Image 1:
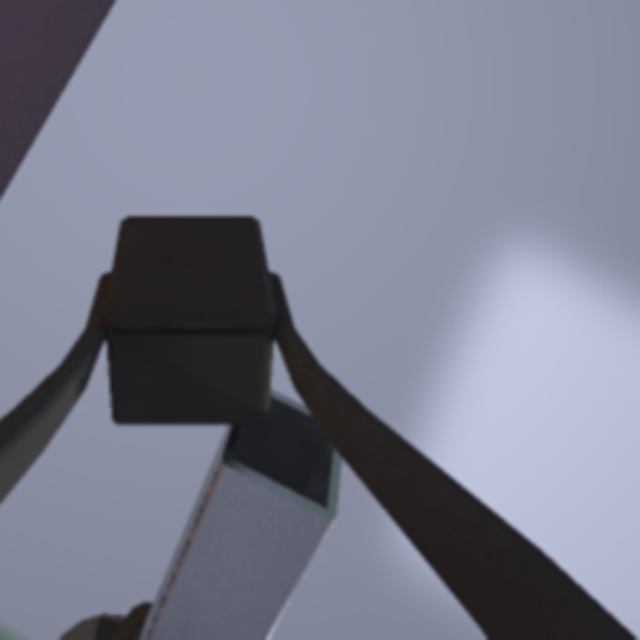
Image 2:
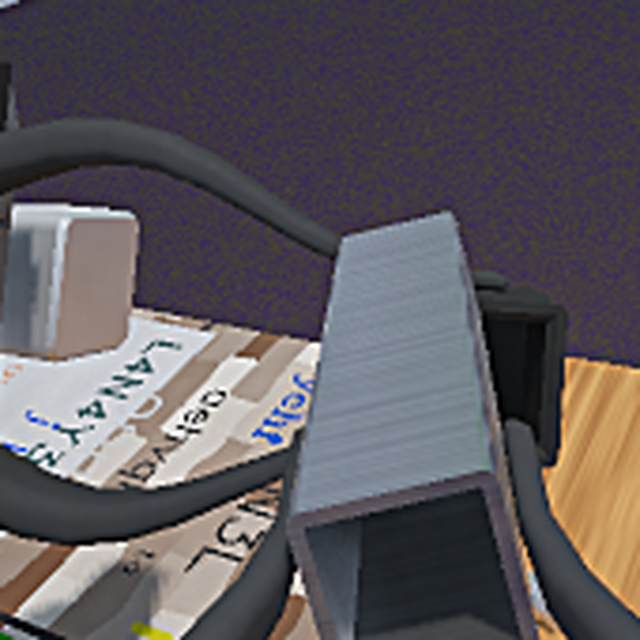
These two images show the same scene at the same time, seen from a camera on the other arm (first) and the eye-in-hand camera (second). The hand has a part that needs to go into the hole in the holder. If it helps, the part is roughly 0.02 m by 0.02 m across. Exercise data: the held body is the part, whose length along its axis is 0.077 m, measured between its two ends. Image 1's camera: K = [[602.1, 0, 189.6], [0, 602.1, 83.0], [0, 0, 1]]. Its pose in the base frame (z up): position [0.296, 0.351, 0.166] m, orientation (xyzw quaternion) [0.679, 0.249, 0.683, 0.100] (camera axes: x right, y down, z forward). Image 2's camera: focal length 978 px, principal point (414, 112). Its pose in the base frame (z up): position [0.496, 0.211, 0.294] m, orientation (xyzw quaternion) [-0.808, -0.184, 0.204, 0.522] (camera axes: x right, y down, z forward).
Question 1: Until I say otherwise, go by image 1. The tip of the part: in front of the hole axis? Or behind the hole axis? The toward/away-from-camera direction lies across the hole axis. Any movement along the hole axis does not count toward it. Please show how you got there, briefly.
Image 1: tip at (286, 442), hole at (190, 360)
Image 2: tip at (410, 279), hole at (483, 381)
Let g be the gap along the axis, d the offset away from image 1's camera, and s the offset to the right in image 1
s ≈ 18.5 mm
In image 1 it looks 13.2 mm out along the axis: 0.67 g - 0.73 d + 0.08 s = 13.2
In image 2 it looks -1.3 mm across the axis (right is positive): 0.86 d + 0.51 s = -1.3
Solving: g = 3.9 mm, d = -12.5 mm
=> In front
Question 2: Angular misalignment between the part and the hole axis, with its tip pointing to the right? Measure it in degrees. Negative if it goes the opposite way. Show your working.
Tip at (286, 442)
50 mm back along its center line: (207, 611)
If it were straight, that would be at (271, 607)
The difference has a component of 64.6 px to the left
At about 4.87 px/mm, that's 64.6 / 4.87 = 13.3 mm
Its back end leans asin(13.3 / 50) = 15° that way, so its tip points to the right
=> +15
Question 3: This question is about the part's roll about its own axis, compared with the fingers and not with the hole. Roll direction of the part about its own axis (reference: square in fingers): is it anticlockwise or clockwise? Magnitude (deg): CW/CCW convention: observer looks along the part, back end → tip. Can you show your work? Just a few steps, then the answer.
Across its tip, its midline runs from (234, 416) to (341, 470)
Square in the fingers, that would run from (232, 426) to (340, 458)
So it's rolled about 13° anticlockwise
=> Anticlockwise, 13°
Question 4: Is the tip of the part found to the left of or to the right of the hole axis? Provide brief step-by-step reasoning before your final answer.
Tip at (286, 442), hole at (190, 360)
Gap along the axis ≈ 3.9 mm
Pushed straight in, it lands at (287, 427)
Its miss has a component of 100.2 px to the right
Scale that way ≈ 5.43 px/mm
Offset = 100.2 / 5.43 = 18.5 mm
=> Right
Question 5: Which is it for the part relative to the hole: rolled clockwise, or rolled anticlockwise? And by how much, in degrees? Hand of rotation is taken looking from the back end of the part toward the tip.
Anticlockwise, 19°
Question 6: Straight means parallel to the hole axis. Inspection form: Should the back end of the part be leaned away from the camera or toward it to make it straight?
The back end should be leaned 3° away from the camera.
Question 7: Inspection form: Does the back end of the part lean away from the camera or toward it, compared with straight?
The back end leans 3° toward the camera.
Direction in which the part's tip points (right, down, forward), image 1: [0.27, -0.90, -0.35]
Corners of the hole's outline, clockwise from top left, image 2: (427, 315), (548, 323), (540, 447), (418, 440)
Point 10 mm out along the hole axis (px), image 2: (492, 394)
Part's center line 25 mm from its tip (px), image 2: (411, 343)
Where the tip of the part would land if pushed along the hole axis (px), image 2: (408, 276)
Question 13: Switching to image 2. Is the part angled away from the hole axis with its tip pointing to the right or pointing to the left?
Right
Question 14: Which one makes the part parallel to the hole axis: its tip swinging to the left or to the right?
Left
